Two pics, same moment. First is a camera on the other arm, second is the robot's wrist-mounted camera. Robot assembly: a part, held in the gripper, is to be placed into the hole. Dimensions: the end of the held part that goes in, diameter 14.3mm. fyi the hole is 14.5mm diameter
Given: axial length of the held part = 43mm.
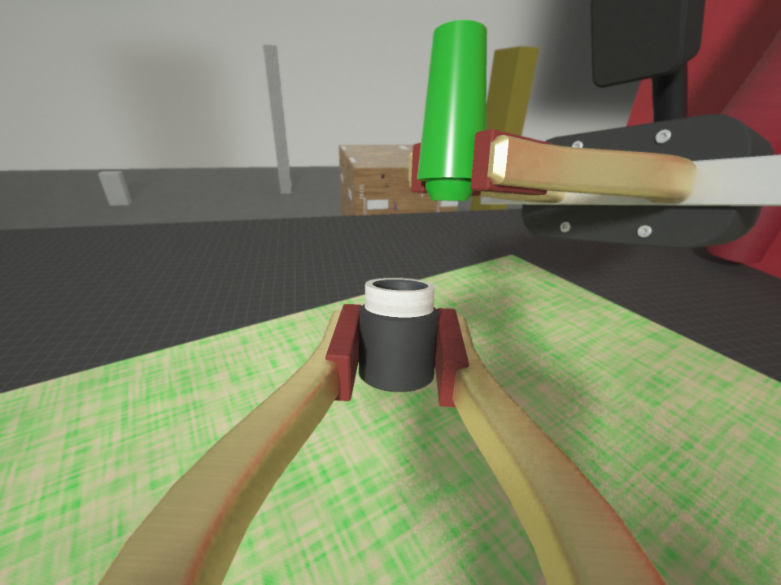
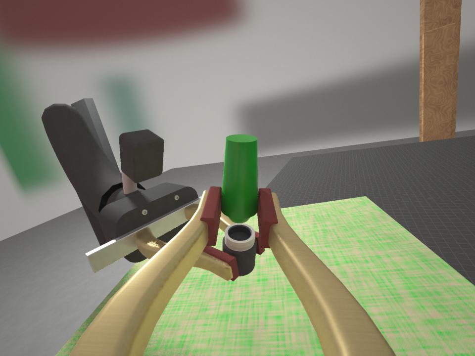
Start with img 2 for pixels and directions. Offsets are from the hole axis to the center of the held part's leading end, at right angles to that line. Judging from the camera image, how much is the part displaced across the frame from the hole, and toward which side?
0.8 mm toward the left
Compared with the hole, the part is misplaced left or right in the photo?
Left
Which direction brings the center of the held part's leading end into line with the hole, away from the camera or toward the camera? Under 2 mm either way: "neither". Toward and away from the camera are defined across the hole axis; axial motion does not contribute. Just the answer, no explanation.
away
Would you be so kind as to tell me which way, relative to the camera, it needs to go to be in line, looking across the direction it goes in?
Away from the camera
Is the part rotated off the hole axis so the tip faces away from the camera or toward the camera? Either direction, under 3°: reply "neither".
neither
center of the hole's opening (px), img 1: [400, 284]
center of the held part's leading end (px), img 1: [449, 200]
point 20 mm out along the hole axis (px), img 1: [403, 212]
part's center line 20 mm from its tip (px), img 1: [453, 126]
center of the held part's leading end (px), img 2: [239, 217]
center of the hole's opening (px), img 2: [239, 232]
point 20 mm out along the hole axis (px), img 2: [240, 206]
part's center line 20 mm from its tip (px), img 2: [240, 183]
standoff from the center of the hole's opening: 23.8 mm
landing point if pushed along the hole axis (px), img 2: [237, 250]
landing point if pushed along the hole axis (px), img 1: [443, 280]
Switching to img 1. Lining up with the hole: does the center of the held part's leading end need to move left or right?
left
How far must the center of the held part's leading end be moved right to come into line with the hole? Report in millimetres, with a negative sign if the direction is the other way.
-12.7
